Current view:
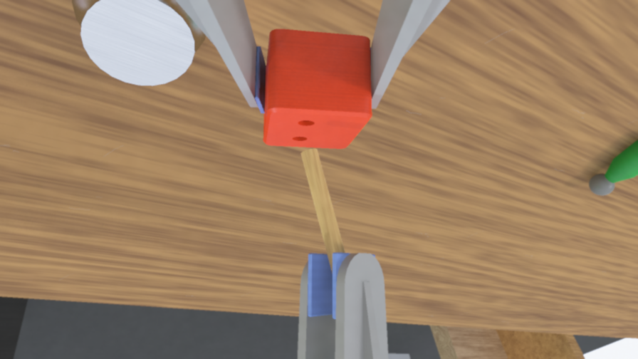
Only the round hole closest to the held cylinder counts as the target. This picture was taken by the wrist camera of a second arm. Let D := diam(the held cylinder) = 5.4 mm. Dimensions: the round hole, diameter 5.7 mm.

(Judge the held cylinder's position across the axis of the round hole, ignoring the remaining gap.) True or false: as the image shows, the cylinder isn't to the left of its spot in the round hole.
True
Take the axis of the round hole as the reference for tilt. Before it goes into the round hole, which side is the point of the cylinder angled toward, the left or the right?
It's angled toward the left.
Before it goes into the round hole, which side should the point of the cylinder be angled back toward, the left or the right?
It should be angled back toward the right.
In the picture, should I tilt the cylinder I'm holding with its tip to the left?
No
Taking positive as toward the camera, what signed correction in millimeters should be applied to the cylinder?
-3.9 mm
